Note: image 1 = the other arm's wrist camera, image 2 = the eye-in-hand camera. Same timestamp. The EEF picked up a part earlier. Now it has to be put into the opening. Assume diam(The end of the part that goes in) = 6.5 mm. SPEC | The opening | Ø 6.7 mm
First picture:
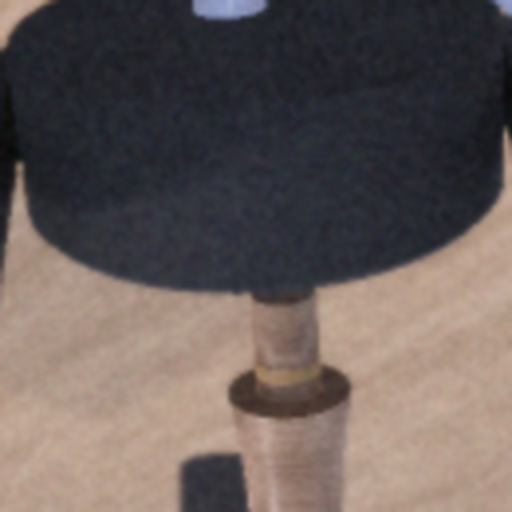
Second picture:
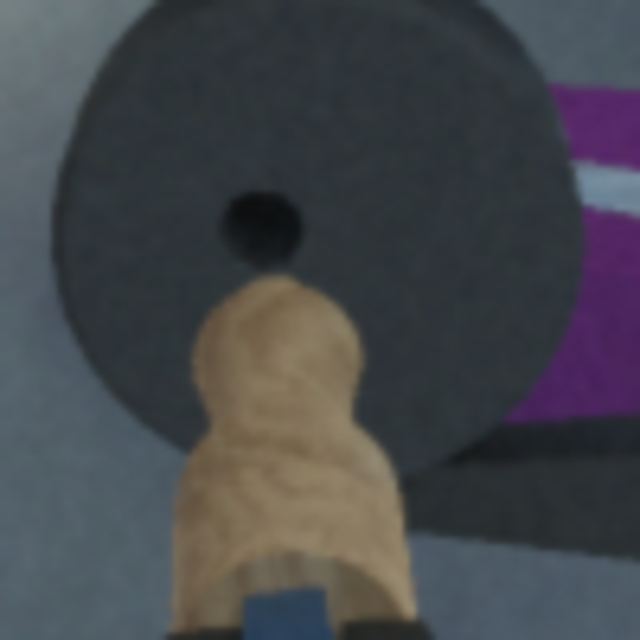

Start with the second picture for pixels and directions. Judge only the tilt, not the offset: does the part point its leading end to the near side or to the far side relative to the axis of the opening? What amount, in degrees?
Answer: Far side, 0.5°
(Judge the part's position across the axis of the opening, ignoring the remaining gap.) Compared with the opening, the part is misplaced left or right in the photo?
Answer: Right
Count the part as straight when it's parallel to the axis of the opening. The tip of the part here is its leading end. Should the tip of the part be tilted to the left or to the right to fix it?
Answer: The tip should be tilted to the right.
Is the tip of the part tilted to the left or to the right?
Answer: The tip is tilted to the left.
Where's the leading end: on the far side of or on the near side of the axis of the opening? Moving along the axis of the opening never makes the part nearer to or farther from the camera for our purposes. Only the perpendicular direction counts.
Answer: Far side
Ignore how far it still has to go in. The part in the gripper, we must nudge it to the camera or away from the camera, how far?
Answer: To the camera, 3 mm.
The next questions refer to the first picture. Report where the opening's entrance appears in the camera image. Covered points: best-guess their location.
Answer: (241, 176)
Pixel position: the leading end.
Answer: (282, 292)
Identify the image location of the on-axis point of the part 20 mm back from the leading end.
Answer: (294, 472)
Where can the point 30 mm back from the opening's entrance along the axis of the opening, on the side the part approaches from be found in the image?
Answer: (261, 447)
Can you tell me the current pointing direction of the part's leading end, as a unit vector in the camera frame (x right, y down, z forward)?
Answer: [-0.08, -0.93, -0.35]
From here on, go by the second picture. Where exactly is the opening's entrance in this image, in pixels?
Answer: (261, 231)
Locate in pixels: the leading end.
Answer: (274, 315)
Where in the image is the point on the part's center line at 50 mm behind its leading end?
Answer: (291, 587)
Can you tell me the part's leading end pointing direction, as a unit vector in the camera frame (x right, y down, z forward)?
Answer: [0.01, -0.53, 0.85]
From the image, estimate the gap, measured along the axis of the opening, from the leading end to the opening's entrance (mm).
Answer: 12 mm
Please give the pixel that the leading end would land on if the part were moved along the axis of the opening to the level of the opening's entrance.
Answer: (278, 265)
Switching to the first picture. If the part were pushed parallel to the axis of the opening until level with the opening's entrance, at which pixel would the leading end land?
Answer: (275, 177)
